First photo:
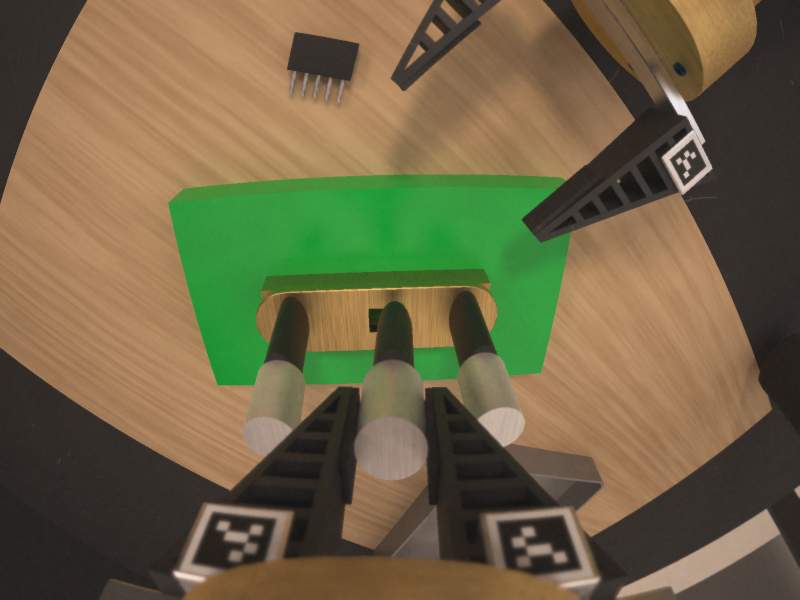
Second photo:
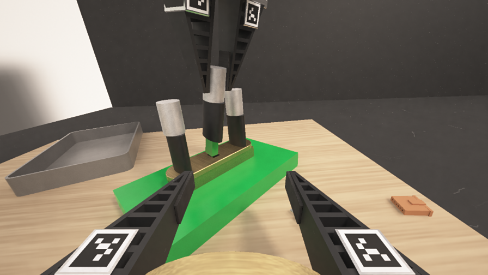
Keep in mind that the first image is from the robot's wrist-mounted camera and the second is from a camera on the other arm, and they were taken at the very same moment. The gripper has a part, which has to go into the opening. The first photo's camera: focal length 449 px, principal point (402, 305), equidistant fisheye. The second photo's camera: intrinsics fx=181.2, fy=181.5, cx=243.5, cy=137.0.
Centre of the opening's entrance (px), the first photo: (379, 320)
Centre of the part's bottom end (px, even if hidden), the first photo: (395, 315)
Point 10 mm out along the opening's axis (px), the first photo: (379, 334)
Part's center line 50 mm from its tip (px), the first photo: (393, 380)
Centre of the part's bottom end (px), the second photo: (211, 153)
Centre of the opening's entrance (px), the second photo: (213, 154)
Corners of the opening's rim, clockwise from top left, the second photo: (206, 154), (213, 151), (220, 154), (213, 157)
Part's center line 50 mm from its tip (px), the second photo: (213, 105)
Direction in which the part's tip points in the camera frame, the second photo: [-0.11, 0.89, 0.44]
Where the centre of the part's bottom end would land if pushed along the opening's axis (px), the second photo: (212, 159)
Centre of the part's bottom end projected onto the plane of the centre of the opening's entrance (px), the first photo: (394, 306)
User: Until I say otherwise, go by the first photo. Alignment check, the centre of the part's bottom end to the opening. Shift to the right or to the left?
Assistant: Left
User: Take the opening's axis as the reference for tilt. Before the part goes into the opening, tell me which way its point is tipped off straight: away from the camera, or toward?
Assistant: Away
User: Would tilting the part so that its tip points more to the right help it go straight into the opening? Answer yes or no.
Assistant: no
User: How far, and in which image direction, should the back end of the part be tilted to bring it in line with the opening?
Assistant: 3° to the right
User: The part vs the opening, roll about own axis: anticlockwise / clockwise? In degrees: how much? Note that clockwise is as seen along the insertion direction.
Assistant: 0 degrees
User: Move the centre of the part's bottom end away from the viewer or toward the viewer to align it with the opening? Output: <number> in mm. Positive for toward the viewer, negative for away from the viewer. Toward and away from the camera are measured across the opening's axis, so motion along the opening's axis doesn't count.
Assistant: -6.7
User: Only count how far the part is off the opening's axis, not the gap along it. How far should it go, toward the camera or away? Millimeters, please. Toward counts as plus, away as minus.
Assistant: -6.7 mm
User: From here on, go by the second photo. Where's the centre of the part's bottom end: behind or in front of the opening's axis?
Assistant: In front
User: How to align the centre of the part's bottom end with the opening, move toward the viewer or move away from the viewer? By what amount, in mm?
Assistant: Away, 9.5 mm
